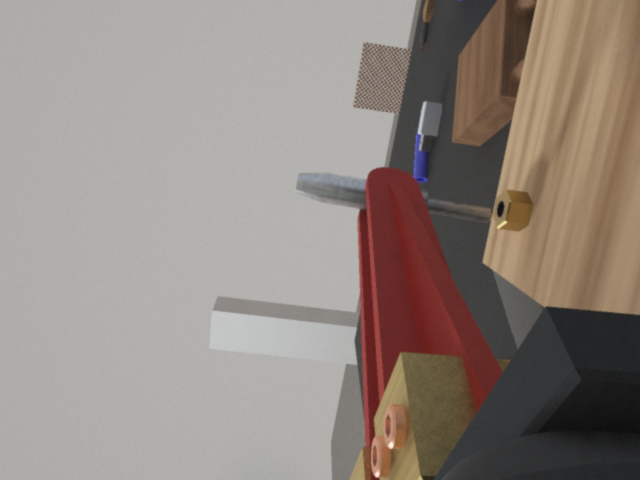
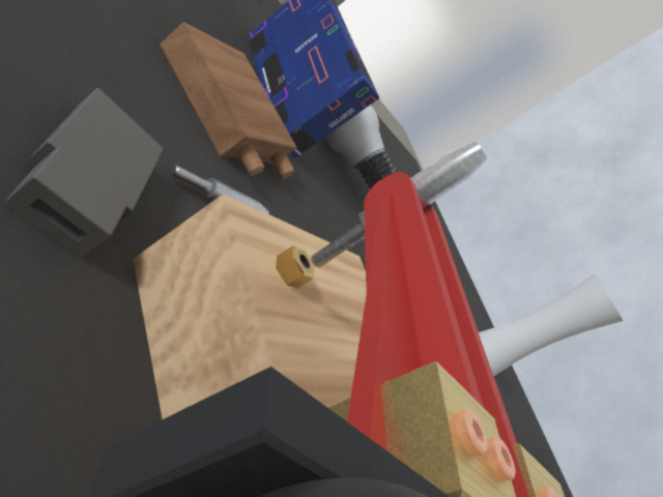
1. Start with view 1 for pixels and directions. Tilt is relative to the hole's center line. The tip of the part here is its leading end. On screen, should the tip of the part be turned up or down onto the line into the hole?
up

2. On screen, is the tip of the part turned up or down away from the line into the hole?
down

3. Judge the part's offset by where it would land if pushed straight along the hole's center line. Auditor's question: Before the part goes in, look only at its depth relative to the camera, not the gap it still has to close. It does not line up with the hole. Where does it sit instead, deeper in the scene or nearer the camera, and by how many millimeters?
Nearer the camera, 3 mm

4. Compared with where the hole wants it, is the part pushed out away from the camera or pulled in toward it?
Pulled in

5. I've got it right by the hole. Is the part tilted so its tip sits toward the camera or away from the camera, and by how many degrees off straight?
Tip toward the camera, 4°

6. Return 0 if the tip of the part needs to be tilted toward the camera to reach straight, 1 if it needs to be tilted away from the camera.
1

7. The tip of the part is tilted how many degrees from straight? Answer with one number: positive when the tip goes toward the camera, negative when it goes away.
+4°

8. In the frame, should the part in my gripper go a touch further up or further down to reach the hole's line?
up
